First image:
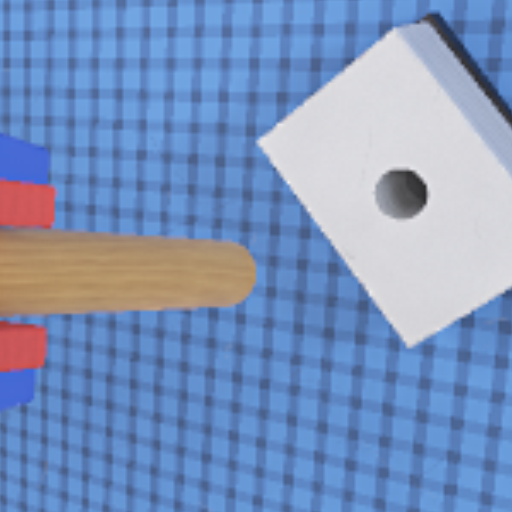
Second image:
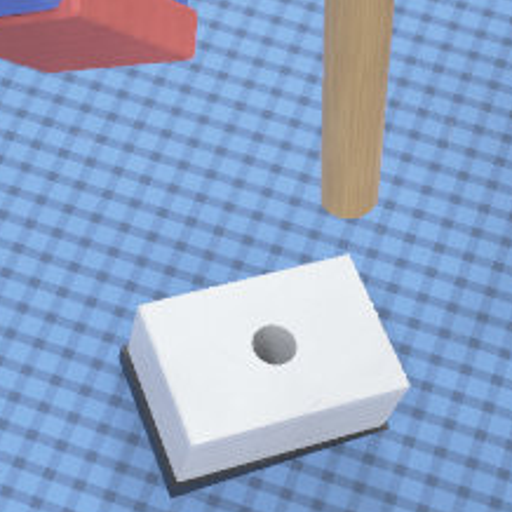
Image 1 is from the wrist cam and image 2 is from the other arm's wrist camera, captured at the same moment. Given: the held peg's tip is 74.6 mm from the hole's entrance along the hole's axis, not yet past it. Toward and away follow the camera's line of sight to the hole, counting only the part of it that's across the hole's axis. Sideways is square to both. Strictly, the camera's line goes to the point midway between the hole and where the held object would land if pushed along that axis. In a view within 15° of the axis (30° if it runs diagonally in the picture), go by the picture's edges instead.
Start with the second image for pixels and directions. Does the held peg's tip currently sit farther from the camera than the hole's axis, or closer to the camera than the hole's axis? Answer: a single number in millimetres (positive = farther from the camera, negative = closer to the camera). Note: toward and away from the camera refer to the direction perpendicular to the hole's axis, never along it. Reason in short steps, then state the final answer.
The second image: tip at [349, 195], hole at [274, 344]
The first image: tip at [225, 273], hole at [400, 194]
Let g be the gap along the axis, d the offset away from the second image's camera, and s the offset to the right in the second image
s ≈ 1.4 mm
In the second image it looks 32.6 mm out along the axis: 0.51 g + 0.86 d = 32.6
In the first image it looks 30.9 mm out along the axis: 0.34 g - 0.75 d + 0.57 s = 30.9
Solving: g = 74.6 mm, d = -6.3 mm
Answer: -6.3
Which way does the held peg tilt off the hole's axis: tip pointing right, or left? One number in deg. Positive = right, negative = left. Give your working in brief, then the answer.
Tip at [349, 195]
30 mm back along its center line: [354, 87]
If it were straight, that would be at [394, 96]
The difference has a component of 40.4 px left
At about 5.71 px/mm, that's 40.4 / 5.71 = 7.1 mm
Its rear end leans asin(7.1 / 30) = 14° that way, so its tip points right
Answer: +14
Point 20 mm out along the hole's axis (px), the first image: [370, 211]
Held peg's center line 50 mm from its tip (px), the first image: [65, 272]
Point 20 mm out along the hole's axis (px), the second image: [292, 305]
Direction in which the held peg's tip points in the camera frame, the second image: [0.13, 0.48, 0.87]
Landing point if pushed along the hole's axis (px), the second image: [270, 367]
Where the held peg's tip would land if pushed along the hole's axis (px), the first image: [370, 196]
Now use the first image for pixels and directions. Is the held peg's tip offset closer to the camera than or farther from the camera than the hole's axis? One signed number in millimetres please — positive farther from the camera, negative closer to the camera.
+6.2
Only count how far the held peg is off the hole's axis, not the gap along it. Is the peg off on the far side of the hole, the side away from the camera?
Yes
